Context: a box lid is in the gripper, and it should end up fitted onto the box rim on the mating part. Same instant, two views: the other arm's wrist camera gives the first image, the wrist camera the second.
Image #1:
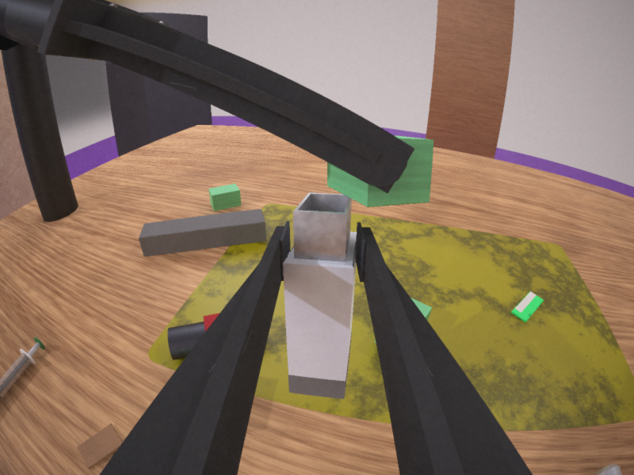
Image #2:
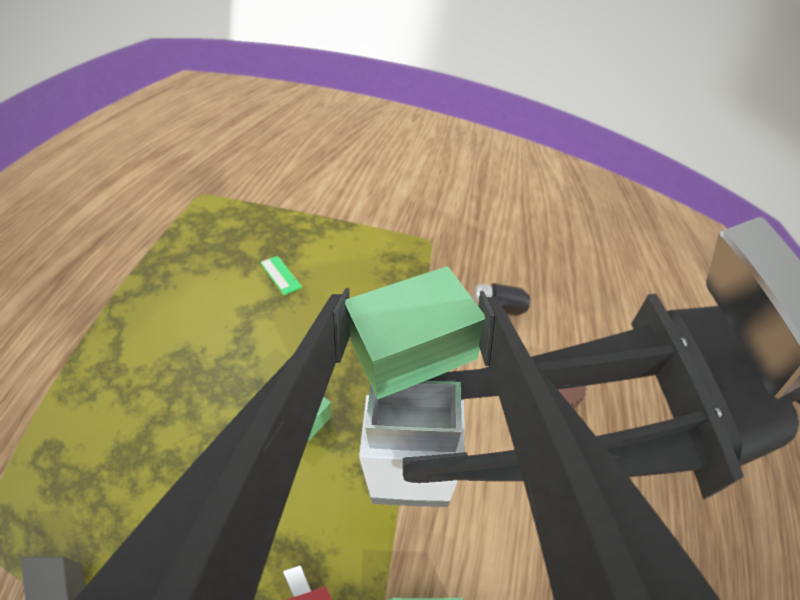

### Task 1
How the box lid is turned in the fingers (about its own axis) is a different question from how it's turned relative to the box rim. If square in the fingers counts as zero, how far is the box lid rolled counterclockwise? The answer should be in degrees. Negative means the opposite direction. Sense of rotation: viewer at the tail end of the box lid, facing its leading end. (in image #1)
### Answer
26
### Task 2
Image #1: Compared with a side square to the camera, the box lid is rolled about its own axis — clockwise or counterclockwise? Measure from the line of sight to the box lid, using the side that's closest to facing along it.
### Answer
counterclockwise
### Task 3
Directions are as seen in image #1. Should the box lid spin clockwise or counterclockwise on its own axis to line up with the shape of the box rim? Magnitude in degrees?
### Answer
clockwise, 27 deg
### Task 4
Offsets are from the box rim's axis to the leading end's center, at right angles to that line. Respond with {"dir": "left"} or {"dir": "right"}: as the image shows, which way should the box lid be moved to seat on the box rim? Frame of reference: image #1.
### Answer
{"dir": "left"}
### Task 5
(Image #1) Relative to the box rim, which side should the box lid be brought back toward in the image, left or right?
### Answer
Left
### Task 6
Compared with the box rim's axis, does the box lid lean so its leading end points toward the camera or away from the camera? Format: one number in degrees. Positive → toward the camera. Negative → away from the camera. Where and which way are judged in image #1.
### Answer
0
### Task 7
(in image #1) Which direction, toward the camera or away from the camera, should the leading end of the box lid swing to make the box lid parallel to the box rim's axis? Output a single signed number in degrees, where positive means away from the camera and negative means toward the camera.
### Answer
0
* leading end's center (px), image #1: [374, 193]
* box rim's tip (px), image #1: [325, 202]
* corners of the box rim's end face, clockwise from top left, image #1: [308, 192], [351, 194], [347, 214], [293, 211]
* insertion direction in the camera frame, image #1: [-0.01, 0.94, 0.35]
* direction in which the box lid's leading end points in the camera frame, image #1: [0.00, 0.94, 0.34]
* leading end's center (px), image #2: [413, 351]
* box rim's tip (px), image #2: [414, 404]
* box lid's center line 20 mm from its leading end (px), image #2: [414, 309]
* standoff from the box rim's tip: 0.37 cm
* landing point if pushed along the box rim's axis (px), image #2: [413, 358]
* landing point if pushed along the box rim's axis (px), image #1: [373, 203]
